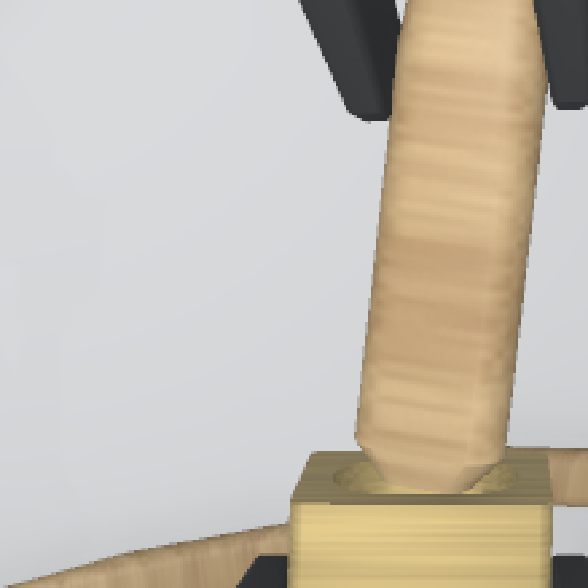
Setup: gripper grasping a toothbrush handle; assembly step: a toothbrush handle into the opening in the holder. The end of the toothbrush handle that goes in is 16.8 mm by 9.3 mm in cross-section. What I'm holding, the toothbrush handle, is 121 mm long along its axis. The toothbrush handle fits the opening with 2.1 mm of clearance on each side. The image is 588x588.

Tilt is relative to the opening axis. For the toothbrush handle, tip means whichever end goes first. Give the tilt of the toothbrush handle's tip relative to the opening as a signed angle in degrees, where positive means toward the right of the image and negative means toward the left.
-5°
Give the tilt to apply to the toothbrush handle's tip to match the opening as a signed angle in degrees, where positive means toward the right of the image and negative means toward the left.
+5°
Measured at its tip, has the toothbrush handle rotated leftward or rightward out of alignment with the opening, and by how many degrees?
Leftward, 5°
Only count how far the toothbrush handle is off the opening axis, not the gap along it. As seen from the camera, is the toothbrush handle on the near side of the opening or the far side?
near
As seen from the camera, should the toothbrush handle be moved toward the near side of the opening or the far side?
far
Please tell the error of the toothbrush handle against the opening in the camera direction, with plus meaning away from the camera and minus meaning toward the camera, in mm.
-4.1 mm
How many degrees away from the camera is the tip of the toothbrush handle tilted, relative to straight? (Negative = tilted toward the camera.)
3°
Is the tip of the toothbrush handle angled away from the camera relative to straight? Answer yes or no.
yes
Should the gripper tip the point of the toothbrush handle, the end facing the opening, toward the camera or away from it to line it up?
Toward the camera
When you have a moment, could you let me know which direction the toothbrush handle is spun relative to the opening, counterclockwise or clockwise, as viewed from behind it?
Clockwise
